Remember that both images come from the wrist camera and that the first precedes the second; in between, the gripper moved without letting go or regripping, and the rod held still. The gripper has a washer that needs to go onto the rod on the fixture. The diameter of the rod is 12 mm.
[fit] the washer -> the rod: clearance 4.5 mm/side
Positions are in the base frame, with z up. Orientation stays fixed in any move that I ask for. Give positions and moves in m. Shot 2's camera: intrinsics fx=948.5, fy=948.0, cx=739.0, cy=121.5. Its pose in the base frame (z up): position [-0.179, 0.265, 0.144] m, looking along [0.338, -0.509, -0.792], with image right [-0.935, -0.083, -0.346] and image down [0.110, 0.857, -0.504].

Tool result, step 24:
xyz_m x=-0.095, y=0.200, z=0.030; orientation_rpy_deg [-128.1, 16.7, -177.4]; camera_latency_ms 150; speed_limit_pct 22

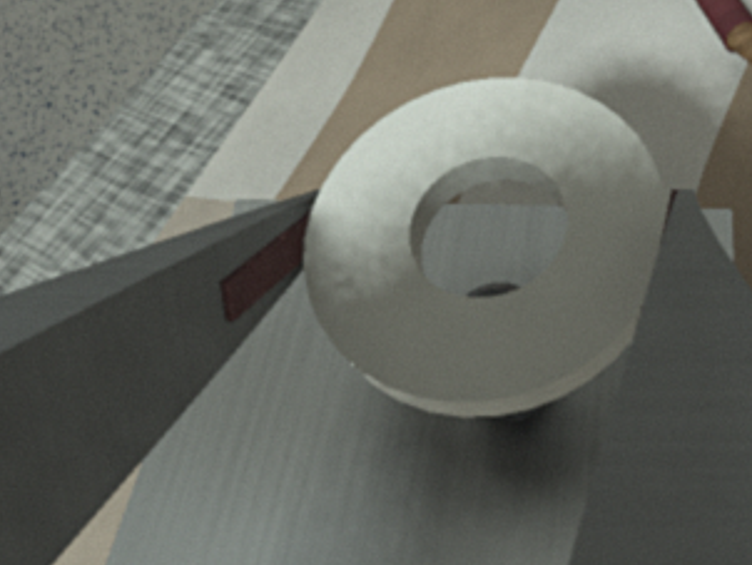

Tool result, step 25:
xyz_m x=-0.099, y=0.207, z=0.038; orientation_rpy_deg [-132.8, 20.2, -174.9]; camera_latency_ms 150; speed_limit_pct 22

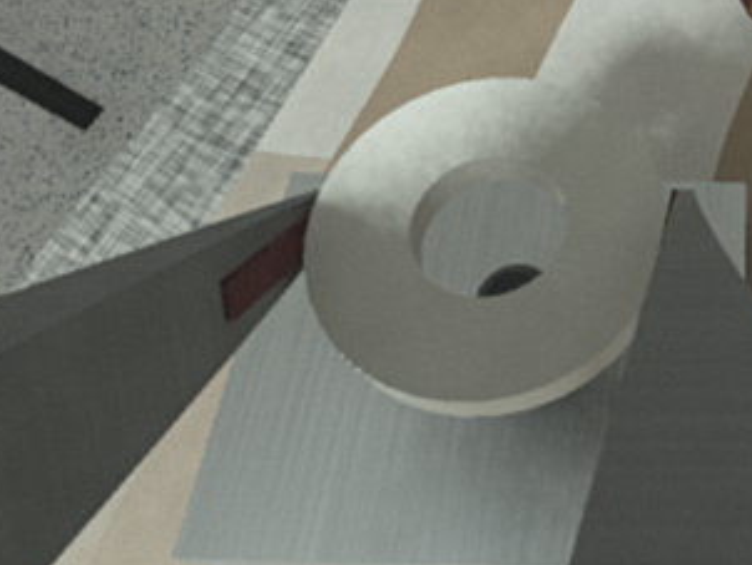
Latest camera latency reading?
150 ms
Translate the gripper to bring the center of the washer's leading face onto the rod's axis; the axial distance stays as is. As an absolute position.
x=-0.099, y=0.210, z=0.038
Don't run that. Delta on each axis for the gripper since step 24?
x=-0.004, y=0.007, z=0.008
